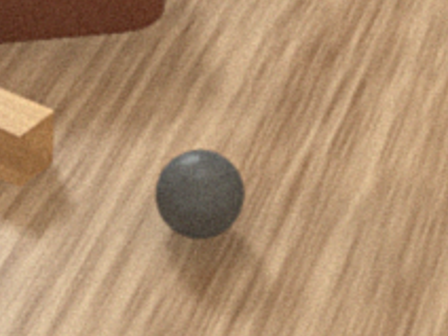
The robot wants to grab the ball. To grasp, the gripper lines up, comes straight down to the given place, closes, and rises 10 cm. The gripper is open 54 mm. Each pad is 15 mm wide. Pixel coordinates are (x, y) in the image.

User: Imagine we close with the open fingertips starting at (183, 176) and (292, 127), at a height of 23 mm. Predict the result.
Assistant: A finger hits the ball on the way in.
